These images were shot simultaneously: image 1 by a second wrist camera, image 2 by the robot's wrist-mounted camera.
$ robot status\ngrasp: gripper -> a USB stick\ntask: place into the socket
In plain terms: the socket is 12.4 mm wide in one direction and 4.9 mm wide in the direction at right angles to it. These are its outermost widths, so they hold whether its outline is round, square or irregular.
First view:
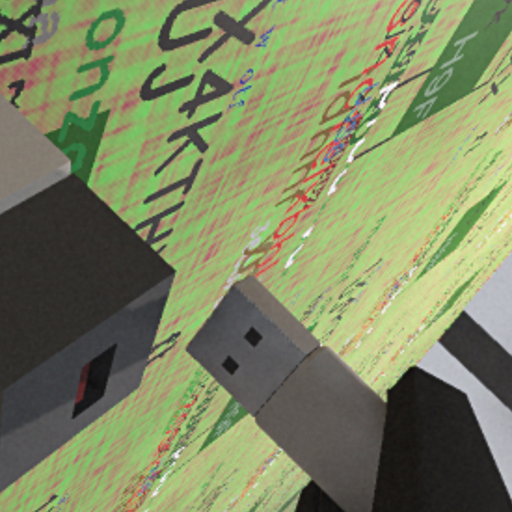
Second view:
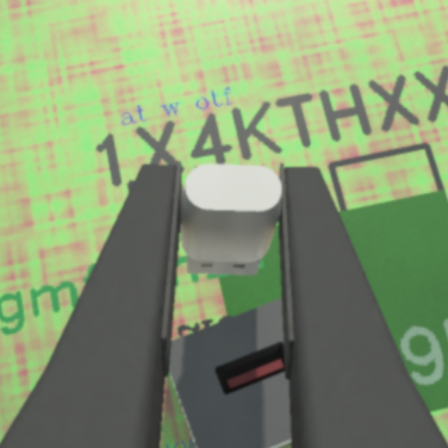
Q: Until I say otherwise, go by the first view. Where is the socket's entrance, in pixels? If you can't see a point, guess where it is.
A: (93,382)
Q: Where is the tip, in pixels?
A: (217,311)
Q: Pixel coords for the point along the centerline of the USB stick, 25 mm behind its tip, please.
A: (365,458)
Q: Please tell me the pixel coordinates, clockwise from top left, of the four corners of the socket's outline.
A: (82,366), (117,341), (103,396), (71,420)
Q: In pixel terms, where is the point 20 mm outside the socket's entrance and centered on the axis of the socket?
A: (225,510)
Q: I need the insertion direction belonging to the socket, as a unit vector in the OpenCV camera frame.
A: [-0.72, -0.69, 0.05]
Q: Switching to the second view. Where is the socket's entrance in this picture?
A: (253,368)
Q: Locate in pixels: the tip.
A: (221,262)
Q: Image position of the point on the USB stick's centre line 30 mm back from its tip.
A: (231,202)
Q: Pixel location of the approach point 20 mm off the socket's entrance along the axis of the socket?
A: (258,352)
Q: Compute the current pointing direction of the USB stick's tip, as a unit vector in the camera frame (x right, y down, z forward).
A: [-0.05, 0.37, 0.93]
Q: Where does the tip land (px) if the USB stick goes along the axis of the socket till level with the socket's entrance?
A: (221,264)
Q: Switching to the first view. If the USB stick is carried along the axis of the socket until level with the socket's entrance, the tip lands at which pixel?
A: (208,303)
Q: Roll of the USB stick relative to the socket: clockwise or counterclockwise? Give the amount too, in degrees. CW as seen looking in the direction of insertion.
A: Clockwise, 22°
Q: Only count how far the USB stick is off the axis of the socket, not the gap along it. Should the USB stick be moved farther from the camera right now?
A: No
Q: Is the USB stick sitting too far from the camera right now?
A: Yes
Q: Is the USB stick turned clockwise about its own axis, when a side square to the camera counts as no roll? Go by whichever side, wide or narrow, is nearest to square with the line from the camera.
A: No
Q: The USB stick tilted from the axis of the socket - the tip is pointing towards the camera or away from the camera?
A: Towards
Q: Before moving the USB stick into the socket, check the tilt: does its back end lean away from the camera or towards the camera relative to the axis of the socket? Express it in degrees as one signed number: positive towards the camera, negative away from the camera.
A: -4
